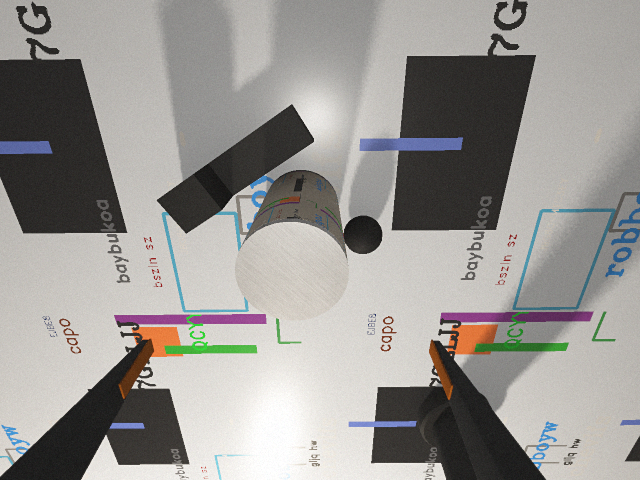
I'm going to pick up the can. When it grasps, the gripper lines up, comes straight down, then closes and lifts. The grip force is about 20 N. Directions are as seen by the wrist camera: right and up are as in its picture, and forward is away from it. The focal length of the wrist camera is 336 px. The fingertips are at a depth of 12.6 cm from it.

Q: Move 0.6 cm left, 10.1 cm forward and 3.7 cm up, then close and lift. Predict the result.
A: It's held firmly, and lifts cleanly.

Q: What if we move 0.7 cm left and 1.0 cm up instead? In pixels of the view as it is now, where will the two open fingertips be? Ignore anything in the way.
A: (135, 317) and (412, 318)

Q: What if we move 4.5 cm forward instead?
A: (196, 317) and (401, 318)

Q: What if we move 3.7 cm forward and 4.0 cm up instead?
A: (190, 239) and (405, 240)

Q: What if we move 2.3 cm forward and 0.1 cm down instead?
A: (178, 332) and (413, 333)
